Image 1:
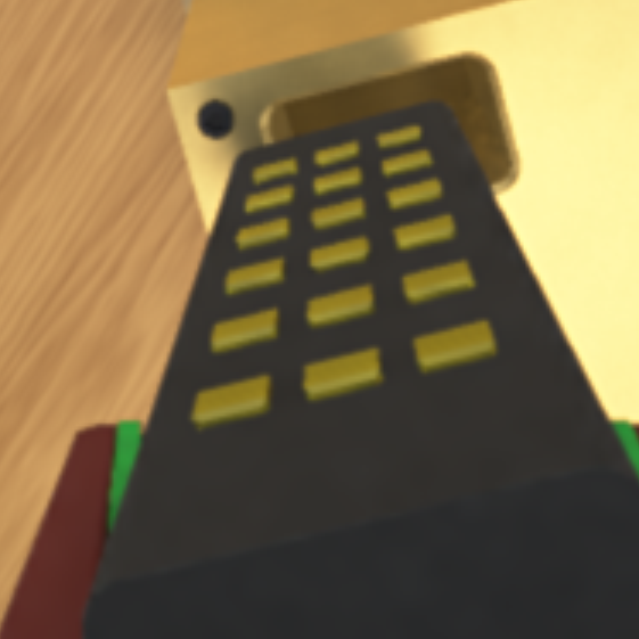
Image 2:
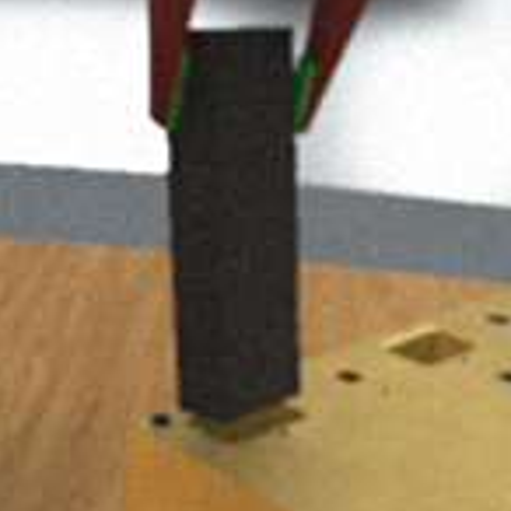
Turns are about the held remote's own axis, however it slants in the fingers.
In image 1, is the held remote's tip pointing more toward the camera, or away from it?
away

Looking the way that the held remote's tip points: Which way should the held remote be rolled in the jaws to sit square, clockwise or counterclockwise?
clockwise

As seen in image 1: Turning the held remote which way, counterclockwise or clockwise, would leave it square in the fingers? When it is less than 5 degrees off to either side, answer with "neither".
clockwise

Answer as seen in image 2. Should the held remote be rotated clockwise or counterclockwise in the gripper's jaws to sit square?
clockwise

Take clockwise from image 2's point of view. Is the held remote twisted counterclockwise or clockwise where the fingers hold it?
counterclockwise
